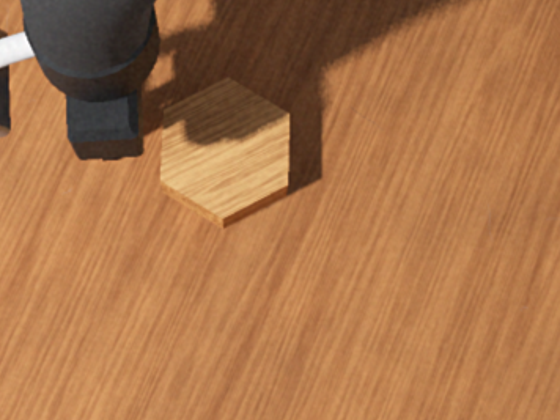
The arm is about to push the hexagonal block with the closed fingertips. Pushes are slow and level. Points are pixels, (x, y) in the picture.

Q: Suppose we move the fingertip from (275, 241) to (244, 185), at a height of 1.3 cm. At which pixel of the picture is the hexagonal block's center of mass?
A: (225, 153)

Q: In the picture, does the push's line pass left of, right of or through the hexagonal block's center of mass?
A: Through it

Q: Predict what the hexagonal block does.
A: It slides along with almost no turn.
